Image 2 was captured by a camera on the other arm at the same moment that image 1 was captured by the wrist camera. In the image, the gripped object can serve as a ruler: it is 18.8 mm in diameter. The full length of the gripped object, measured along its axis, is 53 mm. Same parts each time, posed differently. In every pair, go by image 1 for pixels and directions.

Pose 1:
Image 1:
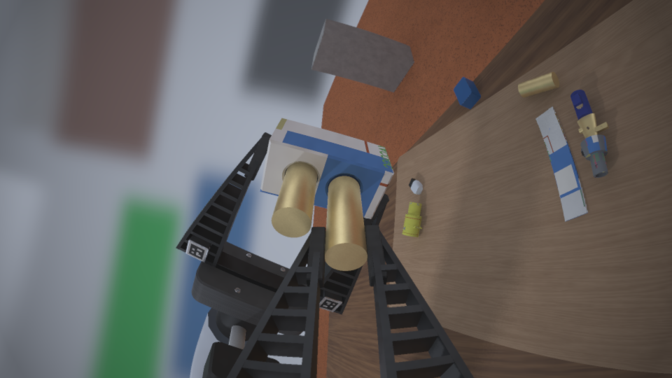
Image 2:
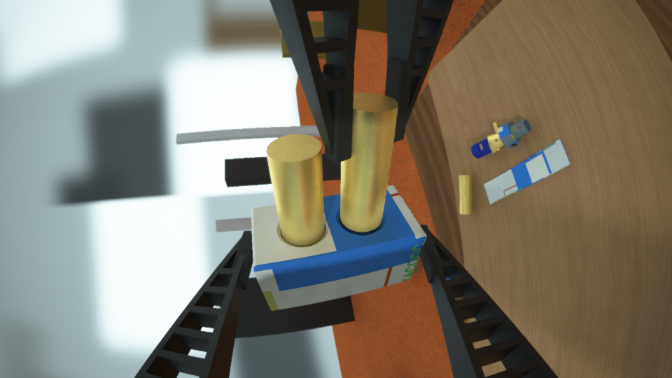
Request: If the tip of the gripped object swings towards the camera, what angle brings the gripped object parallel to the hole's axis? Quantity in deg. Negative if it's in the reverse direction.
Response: 0

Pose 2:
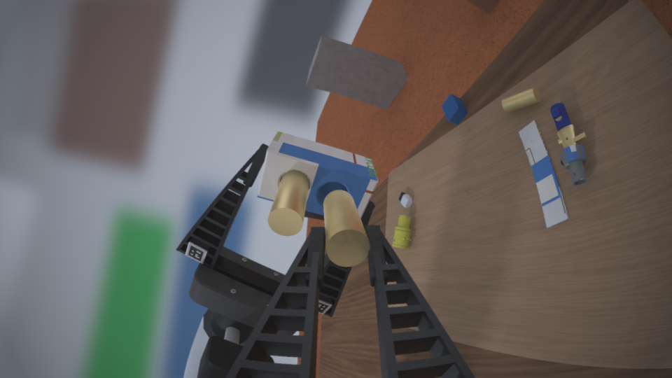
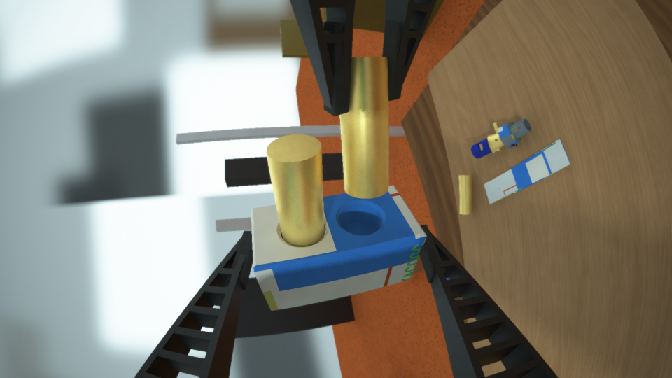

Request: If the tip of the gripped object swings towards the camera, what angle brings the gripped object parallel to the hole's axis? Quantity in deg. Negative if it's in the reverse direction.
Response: +13

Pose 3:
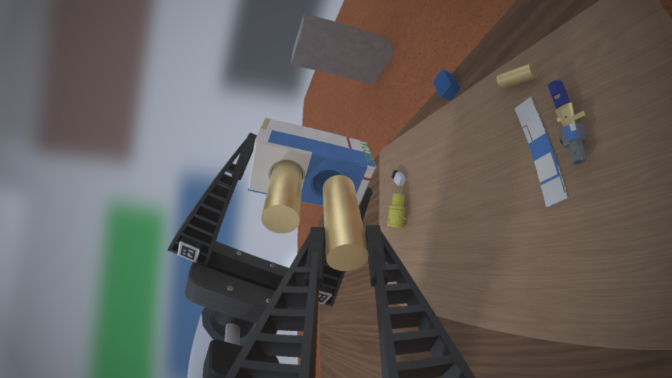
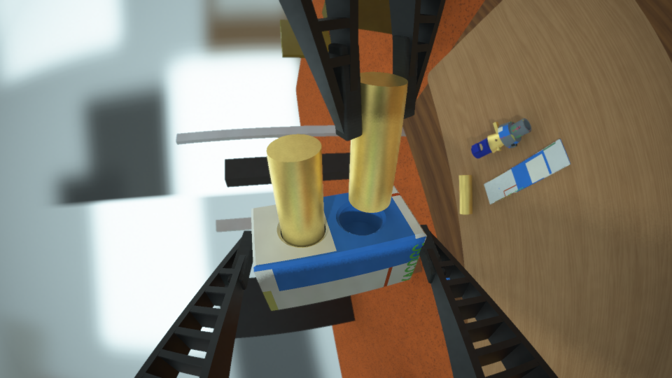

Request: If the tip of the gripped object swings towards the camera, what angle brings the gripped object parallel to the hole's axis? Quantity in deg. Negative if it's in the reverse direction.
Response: 0

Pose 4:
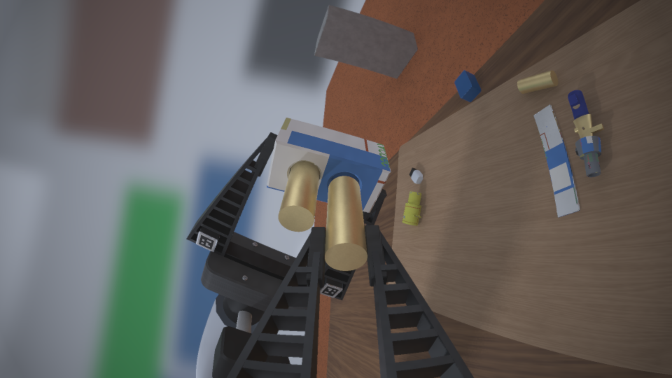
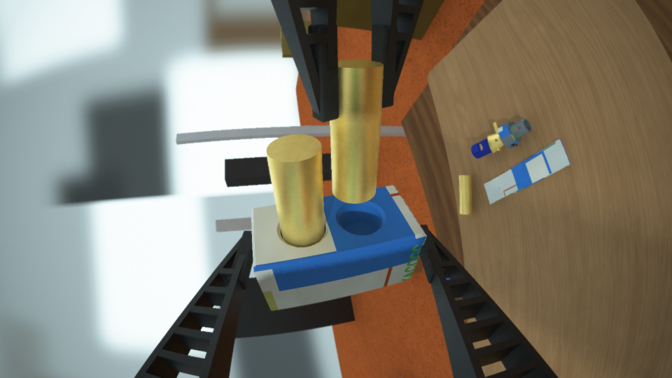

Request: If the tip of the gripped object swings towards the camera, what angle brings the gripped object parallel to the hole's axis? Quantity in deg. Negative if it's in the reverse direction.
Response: +3
